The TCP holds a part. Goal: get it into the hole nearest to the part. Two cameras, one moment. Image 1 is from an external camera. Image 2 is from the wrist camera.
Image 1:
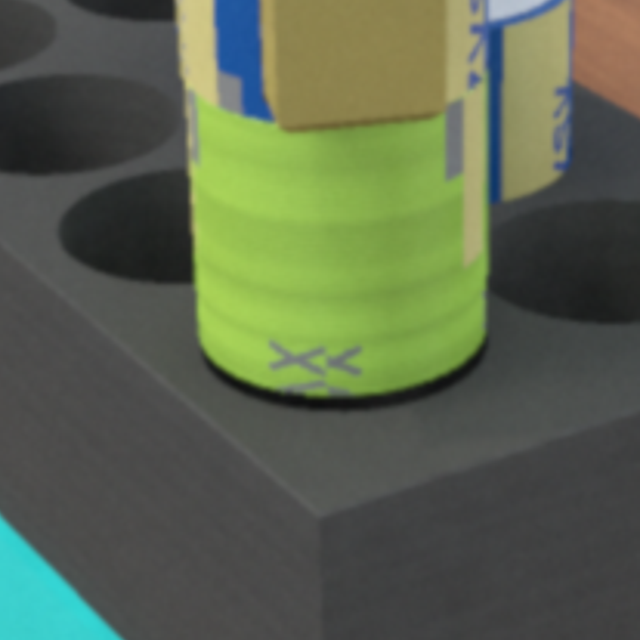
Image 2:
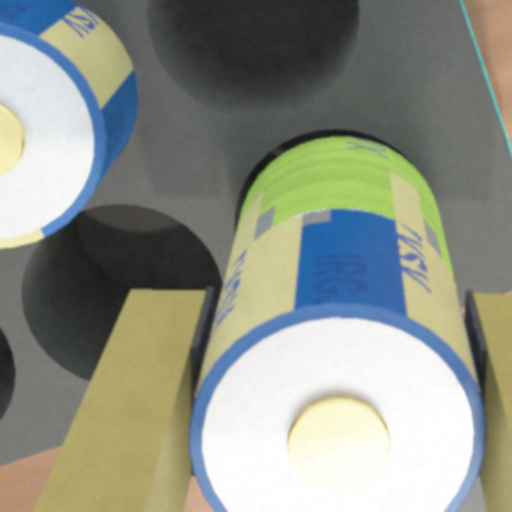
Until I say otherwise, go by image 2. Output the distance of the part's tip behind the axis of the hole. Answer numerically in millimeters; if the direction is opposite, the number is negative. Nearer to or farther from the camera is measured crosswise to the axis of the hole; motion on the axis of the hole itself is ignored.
0.4
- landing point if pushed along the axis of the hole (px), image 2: (340, 226)
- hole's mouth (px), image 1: (344, 341)
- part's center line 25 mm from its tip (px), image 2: (340, 298)
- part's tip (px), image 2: (340, 231)
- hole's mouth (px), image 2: (335, 224)
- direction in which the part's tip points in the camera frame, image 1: [0.05, 0.83, 0.56]
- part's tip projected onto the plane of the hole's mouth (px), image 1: (342, 345)
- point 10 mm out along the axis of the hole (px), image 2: (334, 248)
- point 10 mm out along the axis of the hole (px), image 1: (342, 263)
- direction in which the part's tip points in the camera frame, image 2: [-0.07, -0.25, 0.97]
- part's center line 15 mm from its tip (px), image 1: (339, 209)
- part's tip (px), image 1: (342, 328)
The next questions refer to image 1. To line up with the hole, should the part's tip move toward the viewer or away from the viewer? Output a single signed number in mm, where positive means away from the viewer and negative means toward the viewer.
1.0
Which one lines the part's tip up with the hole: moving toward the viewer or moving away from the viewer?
away
